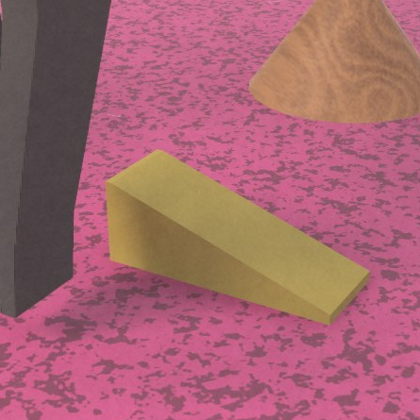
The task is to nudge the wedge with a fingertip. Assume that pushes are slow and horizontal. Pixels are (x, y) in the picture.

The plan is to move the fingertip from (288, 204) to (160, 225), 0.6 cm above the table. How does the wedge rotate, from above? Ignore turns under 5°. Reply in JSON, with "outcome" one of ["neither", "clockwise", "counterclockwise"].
{"outcome": "counterclockwise"}
